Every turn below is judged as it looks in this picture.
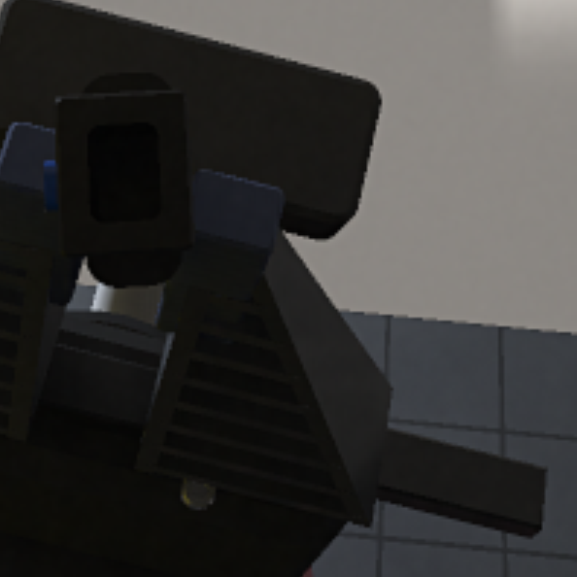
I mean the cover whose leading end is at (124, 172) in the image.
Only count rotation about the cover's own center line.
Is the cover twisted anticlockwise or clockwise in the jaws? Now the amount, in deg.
anticlockwise, 18°
